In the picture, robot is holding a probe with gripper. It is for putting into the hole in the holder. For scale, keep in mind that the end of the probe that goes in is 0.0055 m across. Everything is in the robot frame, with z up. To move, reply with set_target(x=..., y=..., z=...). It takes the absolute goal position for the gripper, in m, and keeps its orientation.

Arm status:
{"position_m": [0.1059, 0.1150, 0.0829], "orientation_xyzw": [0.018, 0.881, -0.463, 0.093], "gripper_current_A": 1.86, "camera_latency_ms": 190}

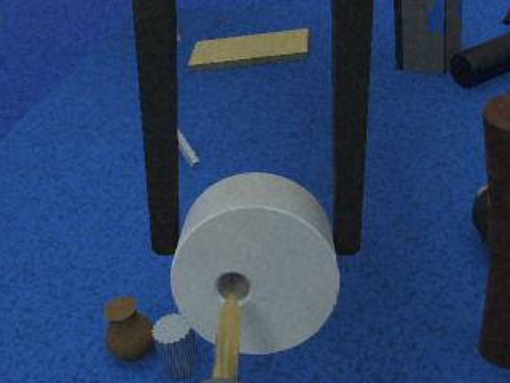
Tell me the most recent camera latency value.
190 ms

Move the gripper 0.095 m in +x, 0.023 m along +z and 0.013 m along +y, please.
set_target(x=0.2009, y=0.1280, z=0.1059)
